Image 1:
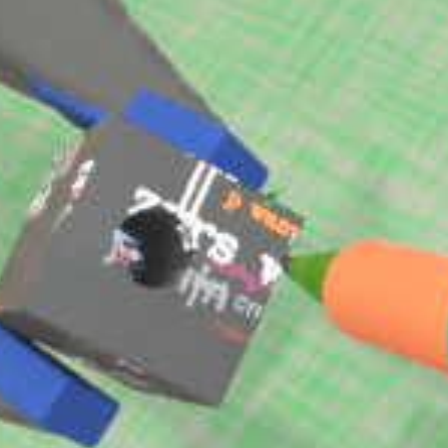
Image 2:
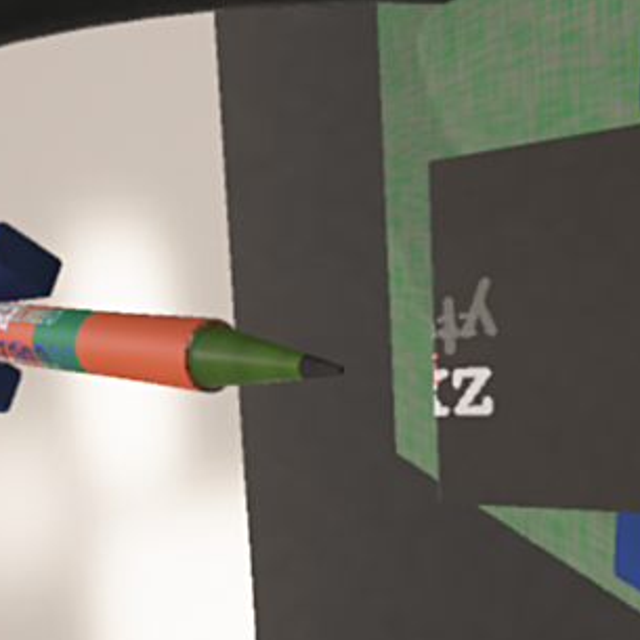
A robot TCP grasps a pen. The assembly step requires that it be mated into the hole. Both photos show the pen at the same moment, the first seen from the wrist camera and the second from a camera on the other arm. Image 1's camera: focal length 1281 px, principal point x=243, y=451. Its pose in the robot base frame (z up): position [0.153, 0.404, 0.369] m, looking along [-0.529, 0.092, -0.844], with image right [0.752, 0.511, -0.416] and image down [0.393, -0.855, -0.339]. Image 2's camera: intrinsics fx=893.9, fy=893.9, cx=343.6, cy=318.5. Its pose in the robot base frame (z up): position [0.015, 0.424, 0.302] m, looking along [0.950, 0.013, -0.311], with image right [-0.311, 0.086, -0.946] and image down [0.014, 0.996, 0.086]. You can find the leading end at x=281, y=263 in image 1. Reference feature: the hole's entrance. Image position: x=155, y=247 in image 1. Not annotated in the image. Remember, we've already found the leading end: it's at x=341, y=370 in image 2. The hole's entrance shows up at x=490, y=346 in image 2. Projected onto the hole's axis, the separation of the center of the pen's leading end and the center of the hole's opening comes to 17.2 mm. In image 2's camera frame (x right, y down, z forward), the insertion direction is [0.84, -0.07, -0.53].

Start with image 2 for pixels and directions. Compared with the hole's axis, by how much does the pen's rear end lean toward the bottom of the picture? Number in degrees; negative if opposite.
-7

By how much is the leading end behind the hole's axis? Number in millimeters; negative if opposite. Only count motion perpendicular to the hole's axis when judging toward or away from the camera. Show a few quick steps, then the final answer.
Image 2: leading end at x=341, y=370, hole at x=490, y=346
Image 1: leading end at x=281, y=263, hole at x=155, y=247
Let g be the gap along the axis, d the offset away from image 2's camera, and s the offset downward in image 2
s ≈ 1.3 mm
In image 2 it looks 13.0 mm out along the axis: 0.92 g - 0.39 d = 13.0
In image 1 it looks 10.4 mm out along the axis: 0.26 g + 0.7 d + 0.66 s = 10.4
Solving: g = 17.2 mm, d = 7.2 mm
Final answer: 7.2

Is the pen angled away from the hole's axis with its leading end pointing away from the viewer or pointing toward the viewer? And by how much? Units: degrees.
toward, 8°

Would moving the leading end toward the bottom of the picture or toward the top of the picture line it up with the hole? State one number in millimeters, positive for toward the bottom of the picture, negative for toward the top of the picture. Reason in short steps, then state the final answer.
Leading end at x=341, y=370, hole at x=490, y=346
Gap along the axis ≈ 17.2 mm
Pushed straight in, it lands at x=528, y=362
Its miss has a component of 17.5 px toward the bottom of the picture
Scale that way ≈ 13.44 px/mm
Offset = 17.5 / 13.44 = 1.3 mm
Final answer: -1.3
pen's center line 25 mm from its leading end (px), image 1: x=420, y=305
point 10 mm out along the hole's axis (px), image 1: x=182, y=240
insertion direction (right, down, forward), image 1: [-0.31, -0.09, 0.95]
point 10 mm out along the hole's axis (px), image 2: x=369, y=353
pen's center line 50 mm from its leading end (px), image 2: x=33, y=335
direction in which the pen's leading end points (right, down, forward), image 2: [0.77, 0.05, -0.64]
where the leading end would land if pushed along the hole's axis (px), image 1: x=222, y=272

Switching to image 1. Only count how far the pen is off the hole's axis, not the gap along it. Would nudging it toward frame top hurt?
No

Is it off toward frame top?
No

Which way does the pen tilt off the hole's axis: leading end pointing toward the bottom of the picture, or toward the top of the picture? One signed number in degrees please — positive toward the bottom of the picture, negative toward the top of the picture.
-10

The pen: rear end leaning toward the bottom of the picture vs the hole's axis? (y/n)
yes
